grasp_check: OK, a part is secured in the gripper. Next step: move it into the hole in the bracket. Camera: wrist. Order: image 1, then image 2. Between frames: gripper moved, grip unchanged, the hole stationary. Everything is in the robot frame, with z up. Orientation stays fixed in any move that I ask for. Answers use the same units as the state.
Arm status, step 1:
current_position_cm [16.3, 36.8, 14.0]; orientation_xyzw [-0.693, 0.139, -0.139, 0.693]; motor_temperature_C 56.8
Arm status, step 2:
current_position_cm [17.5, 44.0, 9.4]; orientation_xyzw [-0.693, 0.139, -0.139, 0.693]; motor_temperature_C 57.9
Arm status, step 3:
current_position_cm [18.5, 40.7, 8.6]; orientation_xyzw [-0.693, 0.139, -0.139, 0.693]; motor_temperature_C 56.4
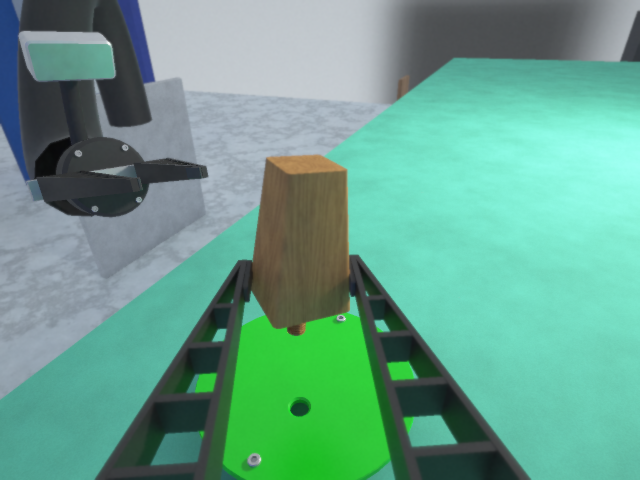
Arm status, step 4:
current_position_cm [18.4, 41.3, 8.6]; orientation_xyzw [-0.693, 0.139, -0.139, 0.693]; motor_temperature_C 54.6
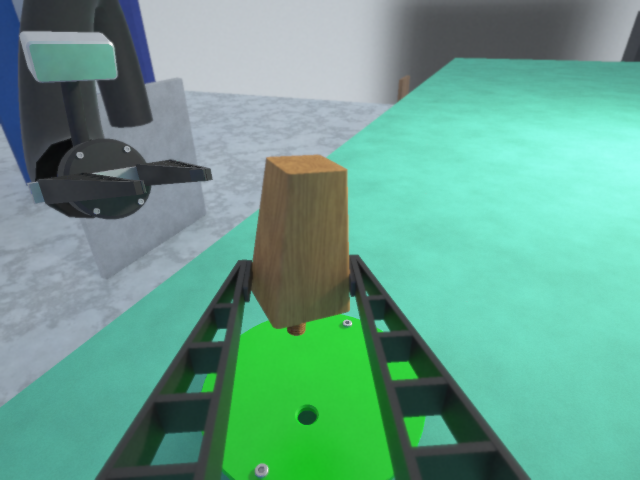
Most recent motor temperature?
54.6 C
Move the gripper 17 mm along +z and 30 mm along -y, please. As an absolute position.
[18.4, 38.3, 10.3]
